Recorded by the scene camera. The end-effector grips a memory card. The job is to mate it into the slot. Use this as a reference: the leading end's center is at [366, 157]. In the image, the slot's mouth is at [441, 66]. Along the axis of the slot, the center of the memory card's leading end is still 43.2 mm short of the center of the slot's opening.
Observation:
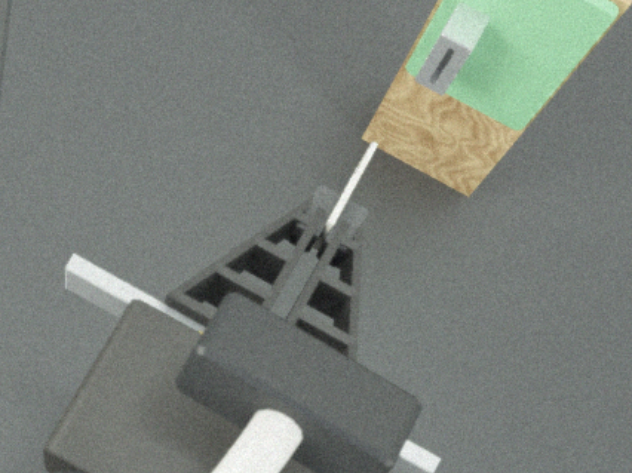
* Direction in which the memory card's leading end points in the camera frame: [0.49, -0.85, 0.19]
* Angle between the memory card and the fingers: 1.5°
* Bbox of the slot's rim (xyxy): [428, 47, 455, 84]
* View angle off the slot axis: 59.1°
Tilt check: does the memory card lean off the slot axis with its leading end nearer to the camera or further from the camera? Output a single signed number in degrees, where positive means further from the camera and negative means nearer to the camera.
1.2
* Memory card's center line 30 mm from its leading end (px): [325, 231]
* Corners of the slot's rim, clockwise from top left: [449, 47], [455, 51], [434, 84], [428, 81]
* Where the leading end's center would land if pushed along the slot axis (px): [425, 54]
